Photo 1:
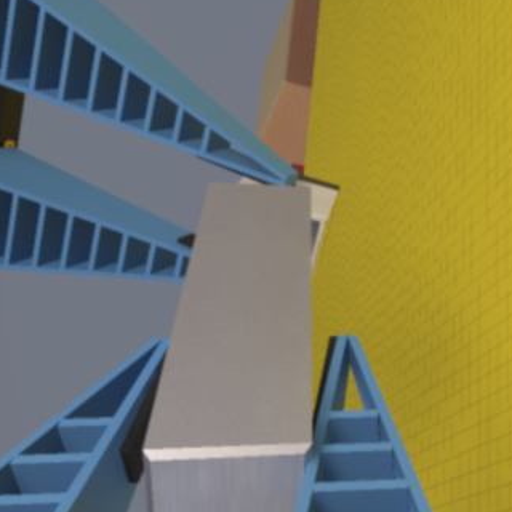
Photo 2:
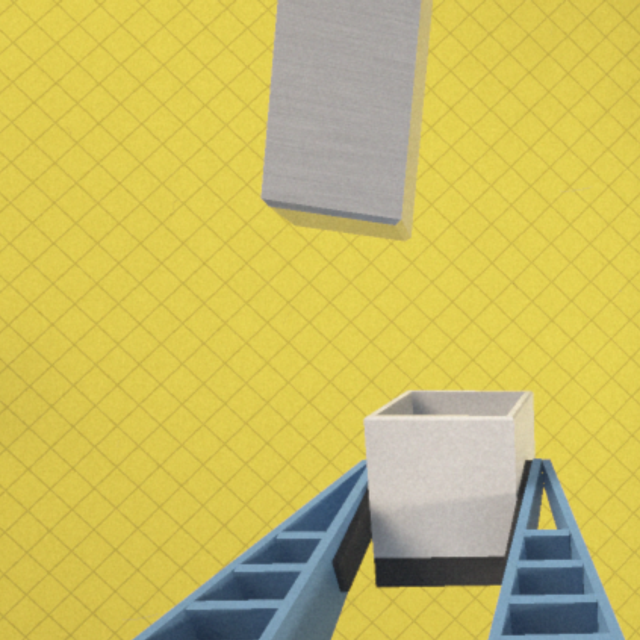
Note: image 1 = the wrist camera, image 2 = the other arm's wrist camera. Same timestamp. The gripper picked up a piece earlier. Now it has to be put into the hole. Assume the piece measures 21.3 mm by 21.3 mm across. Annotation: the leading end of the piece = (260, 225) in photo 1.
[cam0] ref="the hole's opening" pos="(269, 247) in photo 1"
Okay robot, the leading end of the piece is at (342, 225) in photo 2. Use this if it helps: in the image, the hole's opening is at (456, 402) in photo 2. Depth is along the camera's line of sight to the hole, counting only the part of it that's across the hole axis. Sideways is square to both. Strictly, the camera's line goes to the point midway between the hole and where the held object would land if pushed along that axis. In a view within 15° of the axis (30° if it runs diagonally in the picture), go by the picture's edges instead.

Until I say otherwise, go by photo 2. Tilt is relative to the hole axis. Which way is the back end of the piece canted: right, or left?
It's canted right.
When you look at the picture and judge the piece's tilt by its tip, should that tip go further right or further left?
The tip should go further right.
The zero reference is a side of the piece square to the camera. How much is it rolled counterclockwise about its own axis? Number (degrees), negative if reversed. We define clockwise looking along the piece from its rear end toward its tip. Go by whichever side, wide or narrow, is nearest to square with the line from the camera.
-9
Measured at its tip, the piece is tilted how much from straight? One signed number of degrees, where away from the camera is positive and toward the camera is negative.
-8°
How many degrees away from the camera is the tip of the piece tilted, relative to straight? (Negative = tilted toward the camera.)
-8°
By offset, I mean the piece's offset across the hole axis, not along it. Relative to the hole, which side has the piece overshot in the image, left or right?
Left
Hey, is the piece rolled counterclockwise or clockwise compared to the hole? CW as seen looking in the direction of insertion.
Counterclockwise
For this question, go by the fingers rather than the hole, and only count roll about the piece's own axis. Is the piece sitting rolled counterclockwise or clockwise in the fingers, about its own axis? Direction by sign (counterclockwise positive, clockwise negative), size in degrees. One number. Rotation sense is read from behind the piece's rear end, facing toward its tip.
-7
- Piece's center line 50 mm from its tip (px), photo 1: (247, 351)
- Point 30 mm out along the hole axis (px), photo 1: (245, 291)
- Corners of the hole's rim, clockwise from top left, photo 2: (375, 415), (411, 391), (525, 391), (506, 415)
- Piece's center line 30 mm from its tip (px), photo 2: (357, 56)
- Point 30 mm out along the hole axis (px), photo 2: (448, 240)
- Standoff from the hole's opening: 32.3 mm
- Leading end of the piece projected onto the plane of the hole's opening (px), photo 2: (355, 402)
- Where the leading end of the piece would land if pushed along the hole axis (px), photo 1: (285, 185)
